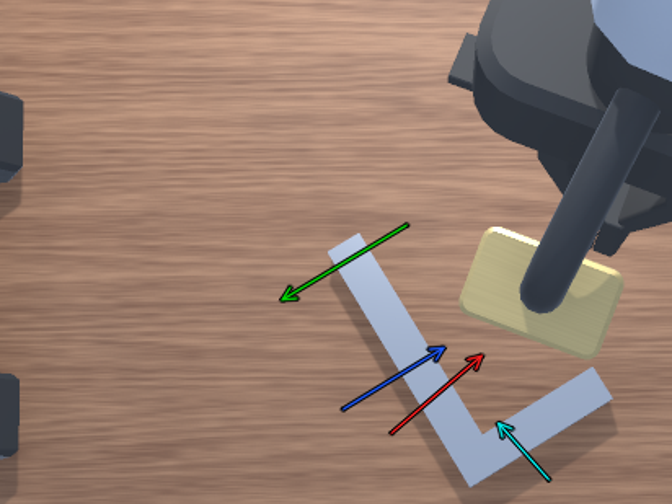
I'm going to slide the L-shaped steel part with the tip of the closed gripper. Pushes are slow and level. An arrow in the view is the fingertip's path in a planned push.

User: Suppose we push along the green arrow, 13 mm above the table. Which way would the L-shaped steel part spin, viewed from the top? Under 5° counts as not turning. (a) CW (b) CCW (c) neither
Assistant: b
